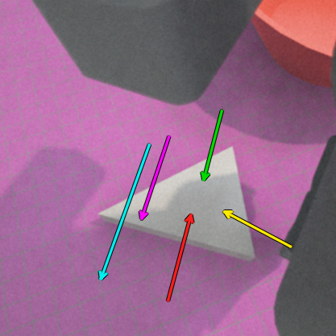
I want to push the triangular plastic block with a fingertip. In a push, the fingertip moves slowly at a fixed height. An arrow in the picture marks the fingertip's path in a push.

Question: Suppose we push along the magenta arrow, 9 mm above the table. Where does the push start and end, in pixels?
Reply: From (168, 136) to (141, 218)

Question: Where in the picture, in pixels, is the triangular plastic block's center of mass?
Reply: (194, 206)

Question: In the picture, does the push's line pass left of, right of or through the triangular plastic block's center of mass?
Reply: Left of it

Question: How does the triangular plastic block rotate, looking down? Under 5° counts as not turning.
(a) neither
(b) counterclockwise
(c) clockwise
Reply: b
